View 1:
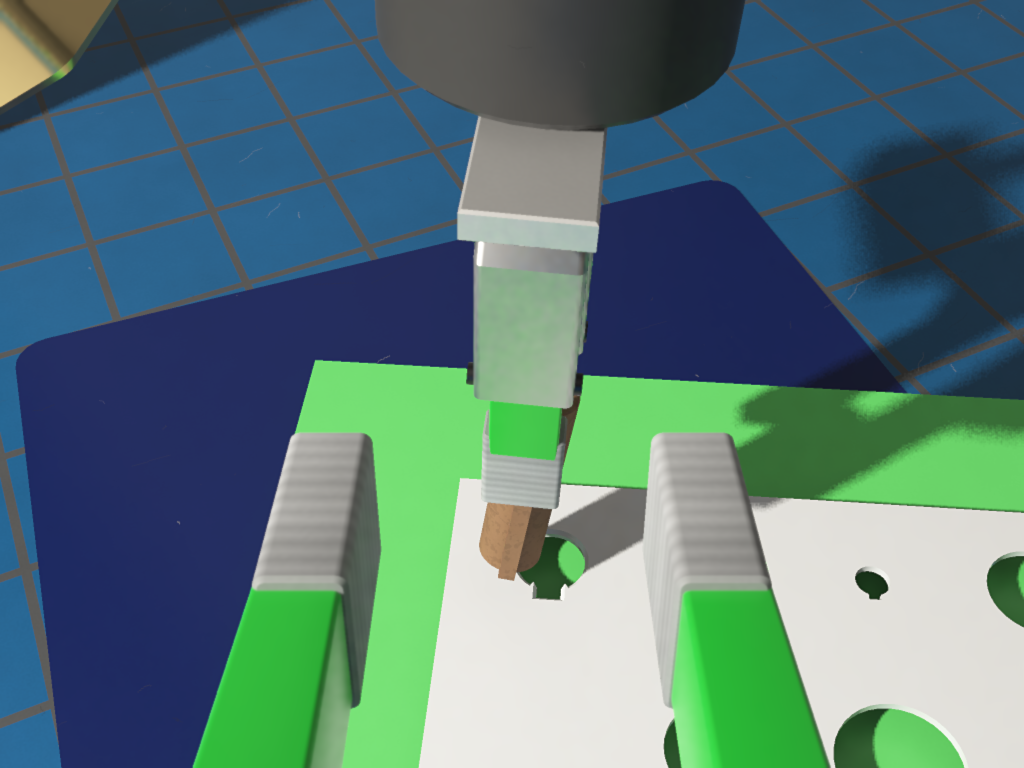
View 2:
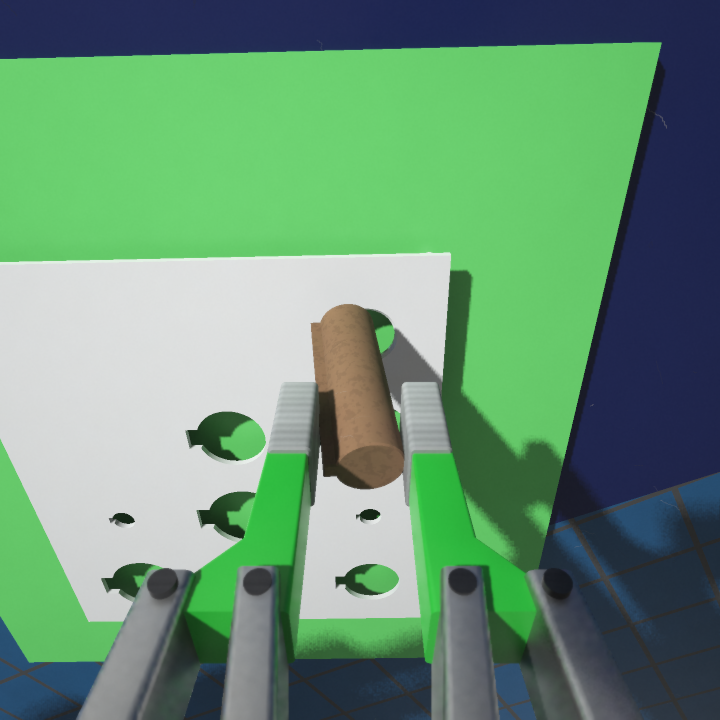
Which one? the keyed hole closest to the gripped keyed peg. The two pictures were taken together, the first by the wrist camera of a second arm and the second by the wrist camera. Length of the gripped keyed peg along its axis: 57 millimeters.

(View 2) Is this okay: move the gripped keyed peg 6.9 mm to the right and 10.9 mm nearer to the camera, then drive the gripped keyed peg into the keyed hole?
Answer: Not yet. That move goes the wrong way. Swing the gripped keyed peg's back end 7.0° to the left and 8.4° nearer to the camera, pivoting on its tip. Shift the gripped keyed peg 6.9 mm to the right and 10.9 mm further from the camera. Then guide it straight in.
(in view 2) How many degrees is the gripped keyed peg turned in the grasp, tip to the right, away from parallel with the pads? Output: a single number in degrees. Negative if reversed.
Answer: -6.9
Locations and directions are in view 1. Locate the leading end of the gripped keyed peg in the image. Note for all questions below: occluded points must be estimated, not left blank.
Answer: x=509, y=549
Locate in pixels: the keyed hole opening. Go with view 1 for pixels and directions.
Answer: x=550, y=559
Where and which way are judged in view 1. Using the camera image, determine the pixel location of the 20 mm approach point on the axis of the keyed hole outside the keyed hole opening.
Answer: x=552, y=516
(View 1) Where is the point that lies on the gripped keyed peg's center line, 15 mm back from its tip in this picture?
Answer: x=518, y=511
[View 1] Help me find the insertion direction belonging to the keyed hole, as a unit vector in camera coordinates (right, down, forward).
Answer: [0.00, 0.69, 0.73]
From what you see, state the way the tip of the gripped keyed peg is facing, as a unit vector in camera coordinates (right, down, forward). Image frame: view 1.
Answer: [-0.15, 0.75, 0.64]
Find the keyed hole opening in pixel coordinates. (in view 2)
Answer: x=366, y=336
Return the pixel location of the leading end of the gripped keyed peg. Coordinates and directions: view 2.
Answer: x=346, y=325
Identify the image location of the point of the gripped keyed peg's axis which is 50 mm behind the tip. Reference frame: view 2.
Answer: x=366, y=445
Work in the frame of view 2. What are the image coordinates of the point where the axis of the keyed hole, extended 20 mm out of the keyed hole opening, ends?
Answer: x=367, y=366
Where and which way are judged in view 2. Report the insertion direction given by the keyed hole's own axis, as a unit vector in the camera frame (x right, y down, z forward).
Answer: [0.00, -0.52, 0.85]
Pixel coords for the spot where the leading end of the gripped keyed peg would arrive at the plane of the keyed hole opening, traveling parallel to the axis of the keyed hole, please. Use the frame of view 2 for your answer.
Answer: x=347, y=307
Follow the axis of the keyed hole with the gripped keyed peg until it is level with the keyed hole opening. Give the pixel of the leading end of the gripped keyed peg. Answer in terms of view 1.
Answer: x=509, y=576
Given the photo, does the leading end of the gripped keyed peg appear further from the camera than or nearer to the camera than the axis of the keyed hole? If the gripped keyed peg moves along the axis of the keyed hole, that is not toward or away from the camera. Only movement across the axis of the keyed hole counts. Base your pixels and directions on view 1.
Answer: Nearer
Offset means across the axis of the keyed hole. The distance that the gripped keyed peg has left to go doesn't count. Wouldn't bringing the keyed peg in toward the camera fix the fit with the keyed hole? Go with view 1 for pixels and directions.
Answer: No
